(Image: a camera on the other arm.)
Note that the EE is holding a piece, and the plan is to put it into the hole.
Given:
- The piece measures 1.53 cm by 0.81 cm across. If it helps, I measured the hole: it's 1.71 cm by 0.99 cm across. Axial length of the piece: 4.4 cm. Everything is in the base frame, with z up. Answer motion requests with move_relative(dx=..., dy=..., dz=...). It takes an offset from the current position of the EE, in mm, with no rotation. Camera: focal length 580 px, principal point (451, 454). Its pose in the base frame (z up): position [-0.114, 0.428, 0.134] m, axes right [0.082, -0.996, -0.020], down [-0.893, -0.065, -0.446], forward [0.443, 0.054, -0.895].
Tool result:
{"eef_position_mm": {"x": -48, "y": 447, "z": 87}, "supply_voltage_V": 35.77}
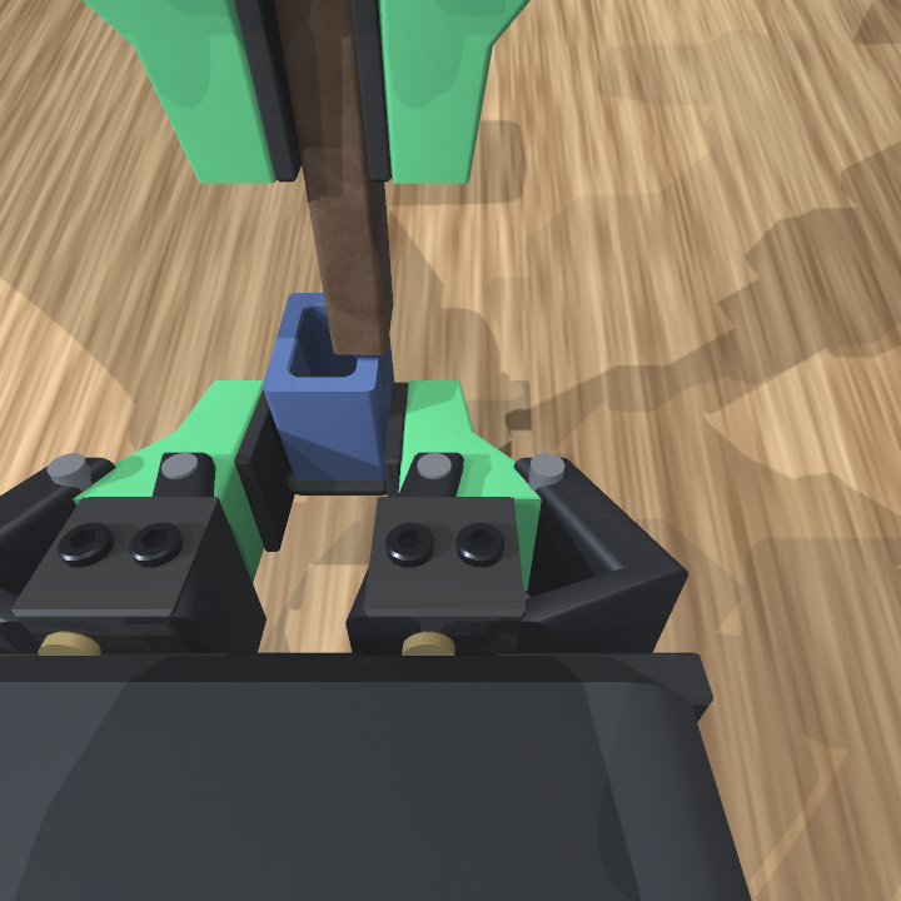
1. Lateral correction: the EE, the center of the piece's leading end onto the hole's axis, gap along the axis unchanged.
move_relative(dx=-2, dy=5, dz=1)
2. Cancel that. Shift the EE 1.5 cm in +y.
move_relative(dx=0, dy=15, dz=0)
